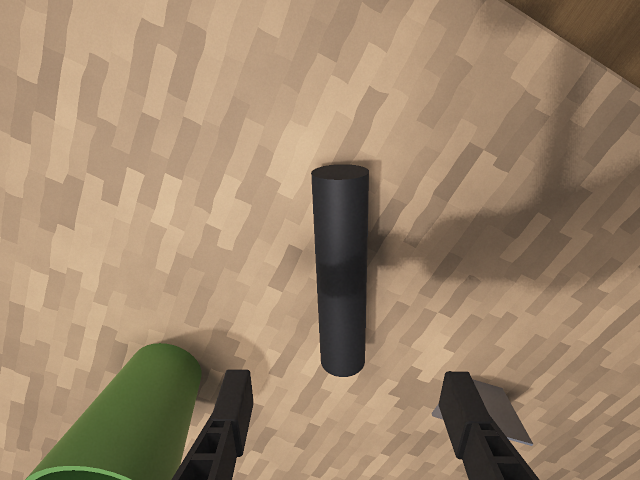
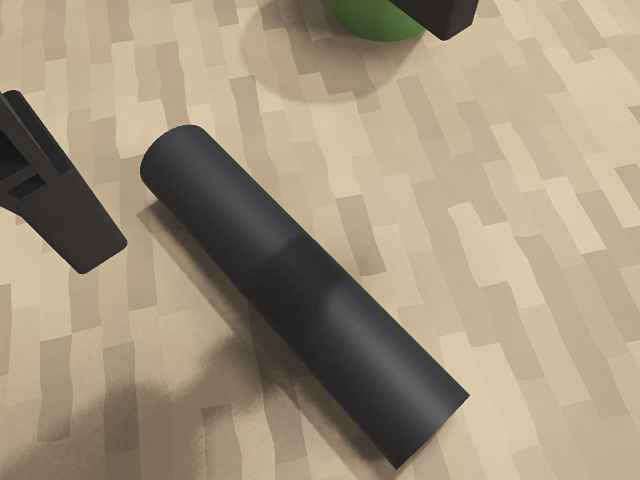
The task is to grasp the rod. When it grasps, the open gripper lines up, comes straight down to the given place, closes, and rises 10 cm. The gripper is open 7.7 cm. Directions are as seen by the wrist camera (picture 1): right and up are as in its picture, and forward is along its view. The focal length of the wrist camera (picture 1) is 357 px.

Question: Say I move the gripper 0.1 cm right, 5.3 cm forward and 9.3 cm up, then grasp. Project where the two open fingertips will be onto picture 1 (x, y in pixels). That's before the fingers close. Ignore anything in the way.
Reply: [272, 179] and [411, 180]

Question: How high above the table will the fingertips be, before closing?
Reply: 1.4 cm

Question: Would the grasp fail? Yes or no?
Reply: No
